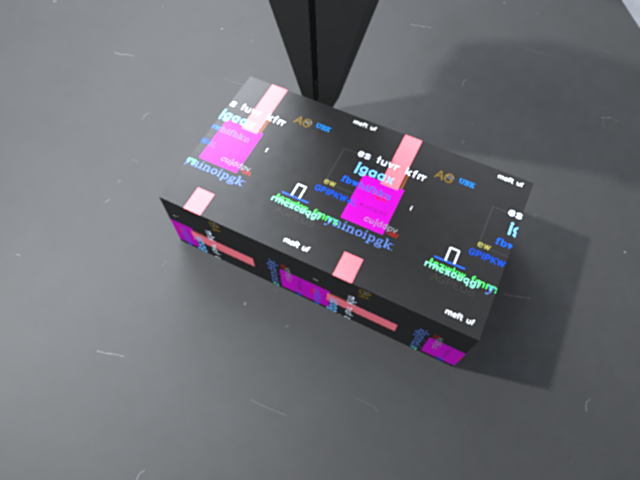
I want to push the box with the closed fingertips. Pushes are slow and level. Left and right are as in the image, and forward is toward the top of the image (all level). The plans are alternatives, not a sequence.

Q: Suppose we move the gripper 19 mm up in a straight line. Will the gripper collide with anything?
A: No

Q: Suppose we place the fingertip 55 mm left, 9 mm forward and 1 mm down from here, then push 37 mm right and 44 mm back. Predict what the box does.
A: It slides along with almost no turn.

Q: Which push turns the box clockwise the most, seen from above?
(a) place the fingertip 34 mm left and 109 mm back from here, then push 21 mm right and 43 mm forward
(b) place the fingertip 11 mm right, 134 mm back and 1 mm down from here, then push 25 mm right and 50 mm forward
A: (a)

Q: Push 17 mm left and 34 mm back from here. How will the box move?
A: It slides, and turns counterclockwise by about 15° (seen from above).

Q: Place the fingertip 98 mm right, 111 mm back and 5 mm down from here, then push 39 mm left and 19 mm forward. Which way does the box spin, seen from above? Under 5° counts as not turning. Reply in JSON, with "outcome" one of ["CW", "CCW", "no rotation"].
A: {"outcome": "no rotation"}

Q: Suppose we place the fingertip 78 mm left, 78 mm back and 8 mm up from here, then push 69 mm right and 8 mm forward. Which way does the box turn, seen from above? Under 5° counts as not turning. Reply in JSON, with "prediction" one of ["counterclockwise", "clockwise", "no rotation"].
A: {"prediction": "clockwise"}
